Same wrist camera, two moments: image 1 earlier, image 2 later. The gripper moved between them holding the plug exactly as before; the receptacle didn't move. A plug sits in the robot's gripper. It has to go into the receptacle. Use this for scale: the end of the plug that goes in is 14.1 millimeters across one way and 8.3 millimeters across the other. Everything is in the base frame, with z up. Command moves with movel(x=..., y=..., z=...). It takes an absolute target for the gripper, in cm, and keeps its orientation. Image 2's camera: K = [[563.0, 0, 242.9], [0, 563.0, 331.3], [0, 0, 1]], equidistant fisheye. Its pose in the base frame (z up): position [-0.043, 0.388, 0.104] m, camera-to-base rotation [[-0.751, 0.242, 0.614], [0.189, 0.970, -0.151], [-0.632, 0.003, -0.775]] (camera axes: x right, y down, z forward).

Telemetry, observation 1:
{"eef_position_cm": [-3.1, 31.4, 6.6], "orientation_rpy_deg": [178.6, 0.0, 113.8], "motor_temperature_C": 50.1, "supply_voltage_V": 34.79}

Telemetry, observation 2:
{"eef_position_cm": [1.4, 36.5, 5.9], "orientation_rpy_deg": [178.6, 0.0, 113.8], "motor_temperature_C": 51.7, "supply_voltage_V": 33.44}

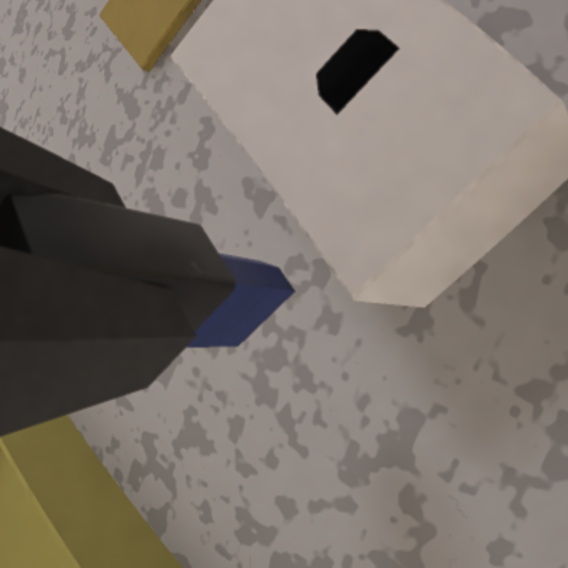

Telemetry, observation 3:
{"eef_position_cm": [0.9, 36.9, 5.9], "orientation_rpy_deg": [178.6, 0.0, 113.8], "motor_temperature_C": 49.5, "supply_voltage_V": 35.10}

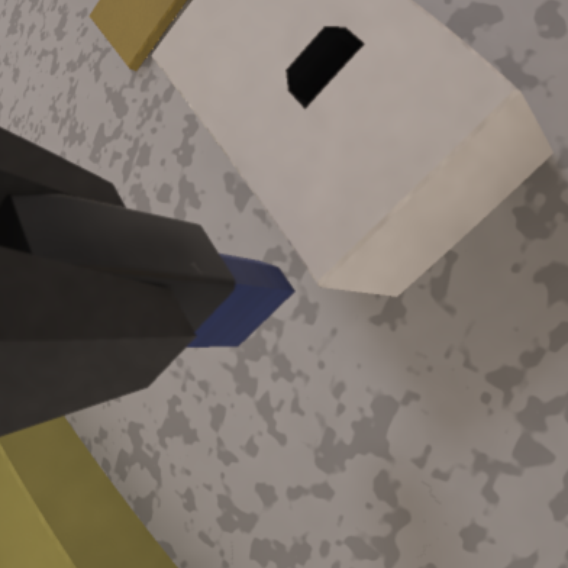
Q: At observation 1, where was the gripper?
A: [-3.1, 31.4, 6.6]

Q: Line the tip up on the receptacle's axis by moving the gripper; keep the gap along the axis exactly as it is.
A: movel(x=-1.3, y=33.4, z=5.9)

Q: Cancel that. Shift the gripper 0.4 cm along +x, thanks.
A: movel(x=1.3, y=36.9, z=5.9)
